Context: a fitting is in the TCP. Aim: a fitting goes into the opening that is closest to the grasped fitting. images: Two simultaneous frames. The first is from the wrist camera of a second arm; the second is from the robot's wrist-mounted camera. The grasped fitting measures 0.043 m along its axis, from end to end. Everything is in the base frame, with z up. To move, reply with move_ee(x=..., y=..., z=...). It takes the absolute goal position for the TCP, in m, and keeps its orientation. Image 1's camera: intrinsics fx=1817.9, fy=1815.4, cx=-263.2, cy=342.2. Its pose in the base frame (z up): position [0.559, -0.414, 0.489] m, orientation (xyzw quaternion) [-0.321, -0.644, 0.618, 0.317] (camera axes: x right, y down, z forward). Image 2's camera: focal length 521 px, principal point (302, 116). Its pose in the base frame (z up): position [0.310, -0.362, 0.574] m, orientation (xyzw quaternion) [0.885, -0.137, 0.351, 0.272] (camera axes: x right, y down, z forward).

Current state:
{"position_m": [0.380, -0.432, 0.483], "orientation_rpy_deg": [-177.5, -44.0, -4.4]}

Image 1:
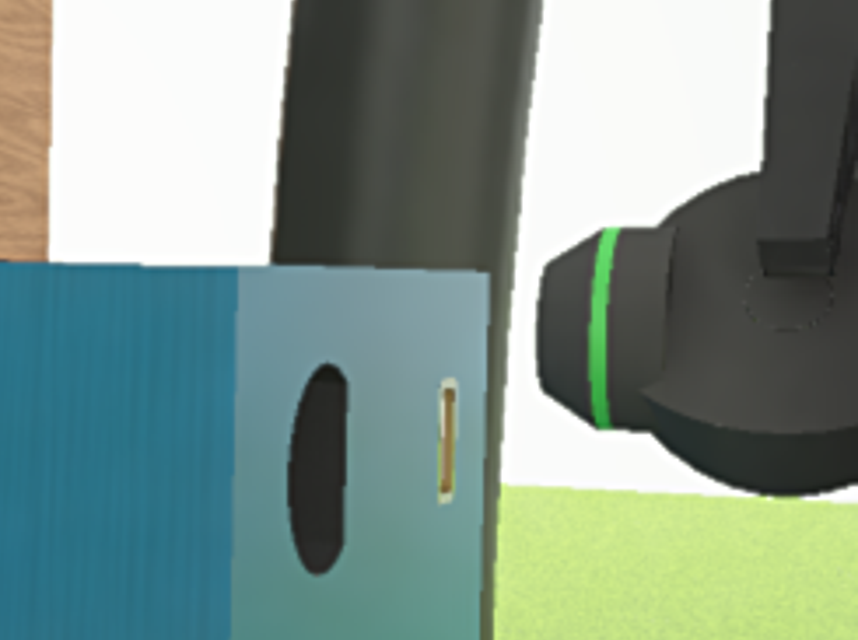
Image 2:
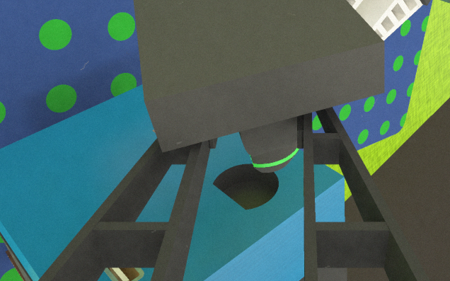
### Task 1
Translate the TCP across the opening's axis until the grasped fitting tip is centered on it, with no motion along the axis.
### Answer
move_ee(x=0.380, y=-0.432, z=0.468)
